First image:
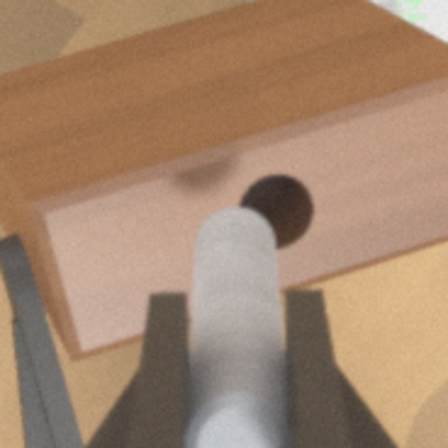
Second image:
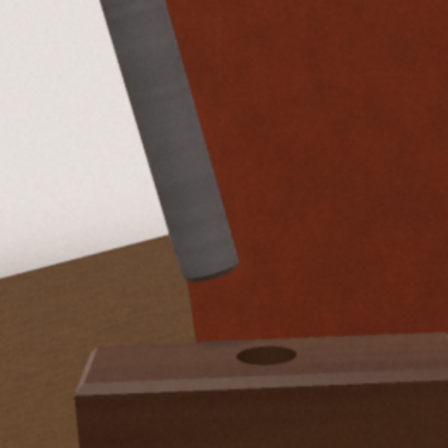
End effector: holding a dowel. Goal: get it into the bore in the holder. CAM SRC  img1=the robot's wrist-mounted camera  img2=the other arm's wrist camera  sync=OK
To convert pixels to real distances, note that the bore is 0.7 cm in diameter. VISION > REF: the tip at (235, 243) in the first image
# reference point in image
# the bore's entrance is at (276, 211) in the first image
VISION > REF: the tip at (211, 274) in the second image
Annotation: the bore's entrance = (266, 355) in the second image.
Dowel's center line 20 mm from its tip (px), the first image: (236, 315)
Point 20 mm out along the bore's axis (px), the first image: (338, 273)
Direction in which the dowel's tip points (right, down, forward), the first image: [-0.04, -0.18, 0.98]
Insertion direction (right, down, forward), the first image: [-0.26, -0.18, 0.95]
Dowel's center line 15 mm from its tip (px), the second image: (174, 145)
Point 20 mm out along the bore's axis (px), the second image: (259, 182)
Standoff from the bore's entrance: 9 mm
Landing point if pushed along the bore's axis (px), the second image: (216, 353)
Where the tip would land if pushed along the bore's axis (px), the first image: (210, 215)
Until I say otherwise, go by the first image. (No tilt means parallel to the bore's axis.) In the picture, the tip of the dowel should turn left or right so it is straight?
left
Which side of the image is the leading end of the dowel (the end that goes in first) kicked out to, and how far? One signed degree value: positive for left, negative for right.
-13.2°
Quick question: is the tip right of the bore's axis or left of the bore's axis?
Left
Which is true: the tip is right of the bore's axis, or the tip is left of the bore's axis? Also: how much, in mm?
6 mm left
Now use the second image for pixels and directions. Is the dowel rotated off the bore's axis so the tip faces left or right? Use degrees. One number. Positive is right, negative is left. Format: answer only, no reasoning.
12.7
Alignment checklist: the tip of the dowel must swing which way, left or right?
left
